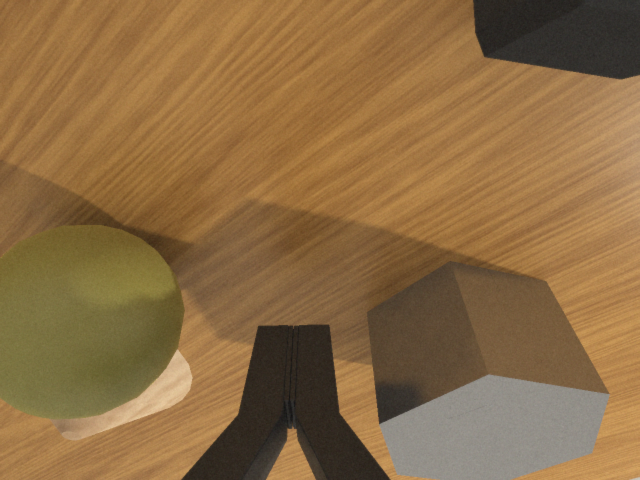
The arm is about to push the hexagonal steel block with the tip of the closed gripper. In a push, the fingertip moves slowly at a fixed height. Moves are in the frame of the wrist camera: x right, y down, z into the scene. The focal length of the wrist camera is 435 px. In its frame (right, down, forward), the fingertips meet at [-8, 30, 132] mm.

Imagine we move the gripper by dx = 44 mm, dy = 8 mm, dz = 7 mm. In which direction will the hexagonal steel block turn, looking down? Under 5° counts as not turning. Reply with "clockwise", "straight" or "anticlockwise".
straight

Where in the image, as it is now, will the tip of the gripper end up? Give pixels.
[432, 361]

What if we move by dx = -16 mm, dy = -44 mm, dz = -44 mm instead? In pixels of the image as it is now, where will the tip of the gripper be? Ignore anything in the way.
[205, 174]

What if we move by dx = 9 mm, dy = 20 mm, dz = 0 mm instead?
[325, 407]

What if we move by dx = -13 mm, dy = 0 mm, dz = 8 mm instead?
[255, 334]
